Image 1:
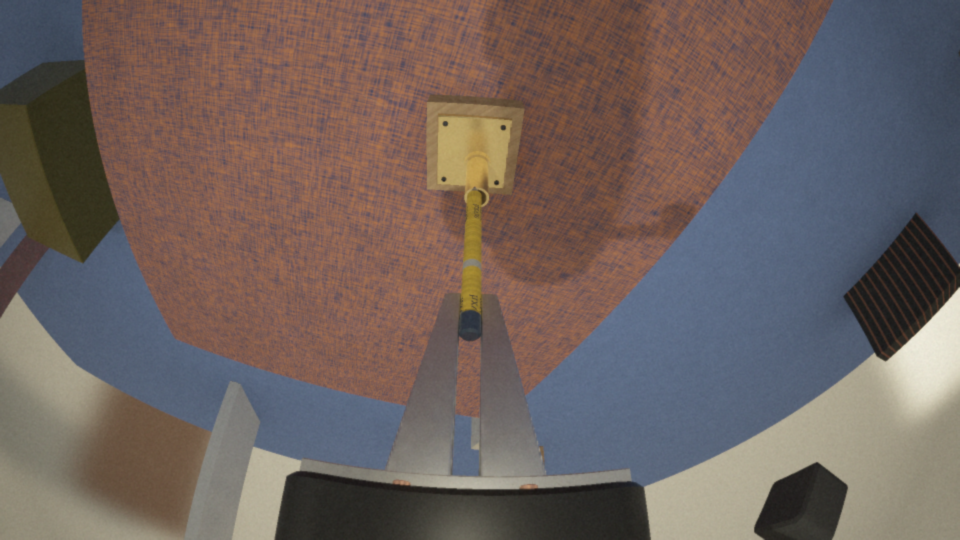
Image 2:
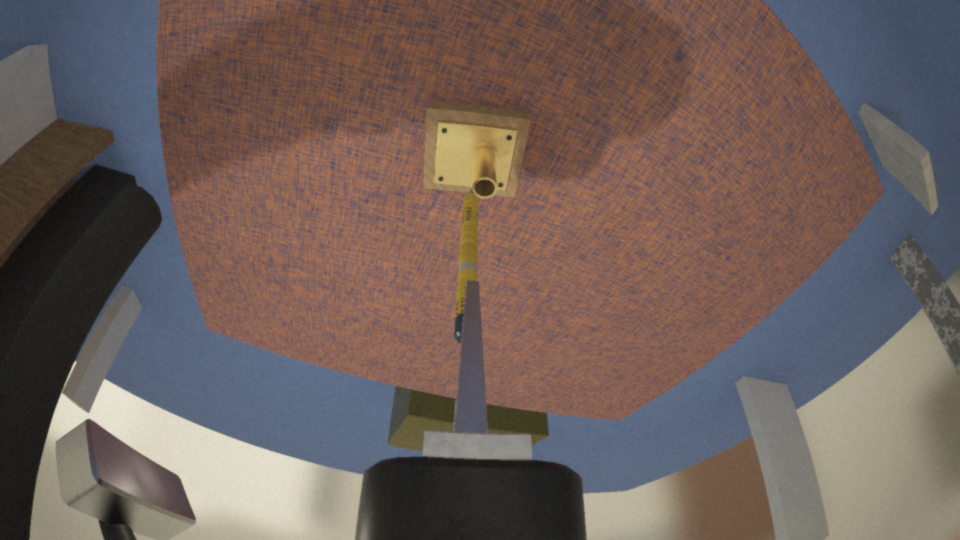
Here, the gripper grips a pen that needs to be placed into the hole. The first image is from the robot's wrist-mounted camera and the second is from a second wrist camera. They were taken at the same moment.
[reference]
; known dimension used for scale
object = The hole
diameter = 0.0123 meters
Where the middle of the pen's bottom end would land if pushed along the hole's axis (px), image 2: [471, 189]
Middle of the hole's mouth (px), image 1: [476, 197]
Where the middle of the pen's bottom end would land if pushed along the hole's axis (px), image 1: [474, 186]
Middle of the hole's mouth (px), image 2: [484, 188]
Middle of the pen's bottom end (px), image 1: [474, 187]
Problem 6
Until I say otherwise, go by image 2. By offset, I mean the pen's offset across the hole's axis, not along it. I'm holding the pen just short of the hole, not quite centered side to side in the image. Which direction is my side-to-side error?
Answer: Leftward.
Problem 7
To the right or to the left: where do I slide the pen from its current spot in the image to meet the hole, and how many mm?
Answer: To the right, 8.1 mm
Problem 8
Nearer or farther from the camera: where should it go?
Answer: nearer
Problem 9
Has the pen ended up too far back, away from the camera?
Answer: Yes
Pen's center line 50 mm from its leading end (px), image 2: [468, 242]
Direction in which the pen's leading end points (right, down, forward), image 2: [0.02, -0.71, 0.70]
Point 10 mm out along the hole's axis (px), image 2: [484, 197]
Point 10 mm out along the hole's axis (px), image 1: [476, 207]
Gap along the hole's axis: 0.1 mm
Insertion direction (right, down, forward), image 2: [0.02, -0.71, 0.70]
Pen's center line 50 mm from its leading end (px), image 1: [472, 240]
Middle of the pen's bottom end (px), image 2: [471, 189]
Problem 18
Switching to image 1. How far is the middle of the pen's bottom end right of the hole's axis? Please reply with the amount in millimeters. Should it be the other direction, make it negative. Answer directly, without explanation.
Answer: -1.5
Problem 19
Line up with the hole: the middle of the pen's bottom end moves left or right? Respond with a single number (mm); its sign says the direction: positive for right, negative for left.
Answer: 1.5
